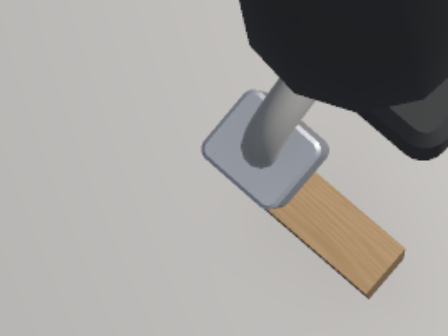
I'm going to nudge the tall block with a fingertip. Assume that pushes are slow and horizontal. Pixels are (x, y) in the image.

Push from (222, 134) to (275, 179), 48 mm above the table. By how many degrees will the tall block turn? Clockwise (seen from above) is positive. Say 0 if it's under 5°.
0
